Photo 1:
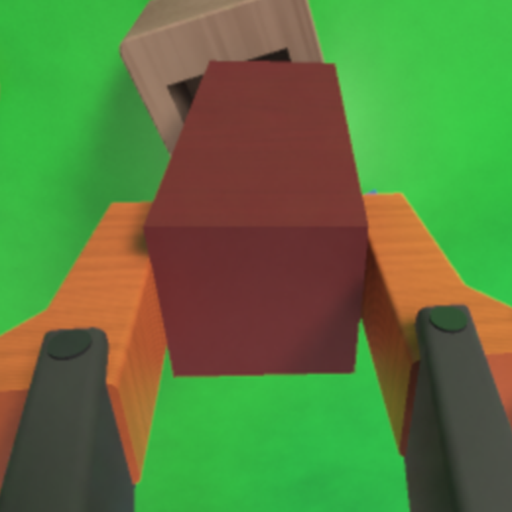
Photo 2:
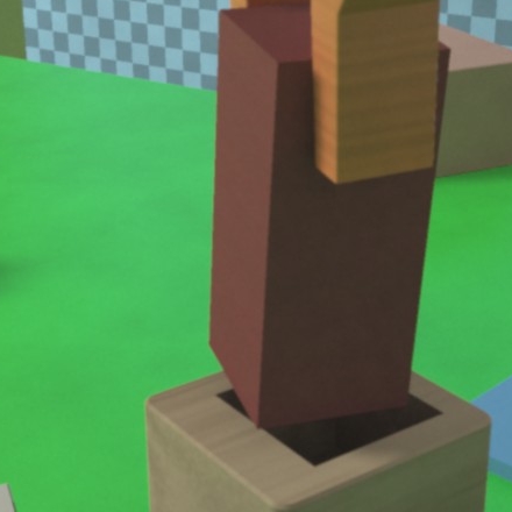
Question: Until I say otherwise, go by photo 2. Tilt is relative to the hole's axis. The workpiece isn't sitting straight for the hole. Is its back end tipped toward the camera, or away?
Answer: Toward

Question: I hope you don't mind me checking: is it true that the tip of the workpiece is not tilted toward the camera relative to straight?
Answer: Yes

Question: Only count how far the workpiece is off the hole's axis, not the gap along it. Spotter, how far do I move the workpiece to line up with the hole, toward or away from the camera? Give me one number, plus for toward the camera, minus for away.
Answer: +5.7 mm

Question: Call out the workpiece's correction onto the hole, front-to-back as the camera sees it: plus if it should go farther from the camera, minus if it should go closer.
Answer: -5.7 mm

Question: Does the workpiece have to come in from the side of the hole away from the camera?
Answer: Yes

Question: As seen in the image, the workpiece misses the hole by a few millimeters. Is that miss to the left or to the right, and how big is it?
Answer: To the left, 4.9 mm

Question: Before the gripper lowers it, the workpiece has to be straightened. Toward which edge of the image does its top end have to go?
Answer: Left

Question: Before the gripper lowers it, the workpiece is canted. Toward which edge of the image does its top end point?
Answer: Right

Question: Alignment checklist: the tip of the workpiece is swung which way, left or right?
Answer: left

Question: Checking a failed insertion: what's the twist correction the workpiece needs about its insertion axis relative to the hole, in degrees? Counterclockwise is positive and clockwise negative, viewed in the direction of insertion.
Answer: 17°

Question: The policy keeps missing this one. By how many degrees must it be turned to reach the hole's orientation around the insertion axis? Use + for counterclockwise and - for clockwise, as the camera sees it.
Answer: 17°

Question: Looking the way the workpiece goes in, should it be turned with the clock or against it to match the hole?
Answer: Against it
